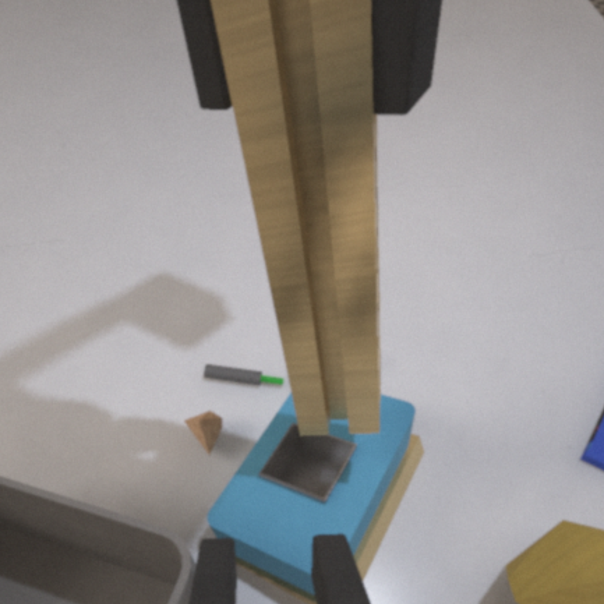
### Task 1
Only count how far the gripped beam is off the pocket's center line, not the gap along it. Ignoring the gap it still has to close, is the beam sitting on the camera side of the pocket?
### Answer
No

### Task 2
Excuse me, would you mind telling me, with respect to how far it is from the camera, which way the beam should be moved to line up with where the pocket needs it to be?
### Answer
Nearer the camera

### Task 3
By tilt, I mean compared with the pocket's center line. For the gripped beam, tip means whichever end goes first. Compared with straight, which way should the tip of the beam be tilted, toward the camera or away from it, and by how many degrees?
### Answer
Away from the camera, 9°

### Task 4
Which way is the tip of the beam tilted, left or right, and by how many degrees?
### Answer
Right, 4 degrees

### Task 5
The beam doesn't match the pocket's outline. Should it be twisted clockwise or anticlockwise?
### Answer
clockwise

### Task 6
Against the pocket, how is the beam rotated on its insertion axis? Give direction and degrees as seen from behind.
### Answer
Anticlockwise 21°

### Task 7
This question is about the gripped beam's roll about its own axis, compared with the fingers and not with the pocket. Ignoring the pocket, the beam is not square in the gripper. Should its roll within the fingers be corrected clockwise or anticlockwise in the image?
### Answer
Clockwise

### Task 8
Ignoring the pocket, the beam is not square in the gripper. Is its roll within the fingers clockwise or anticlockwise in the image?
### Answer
Anticlockwise

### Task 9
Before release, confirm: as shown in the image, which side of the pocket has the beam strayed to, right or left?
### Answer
Right
